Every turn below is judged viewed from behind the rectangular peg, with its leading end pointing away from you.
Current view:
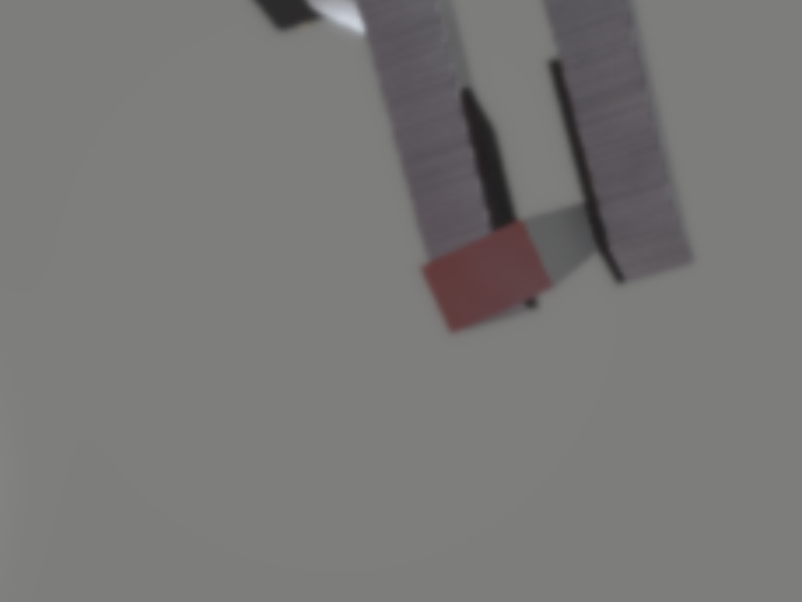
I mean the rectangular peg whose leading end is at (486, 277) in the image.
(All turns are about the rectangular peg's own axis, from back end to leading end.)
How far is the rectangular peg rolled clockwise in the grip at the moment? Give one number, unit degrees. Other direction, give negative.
8
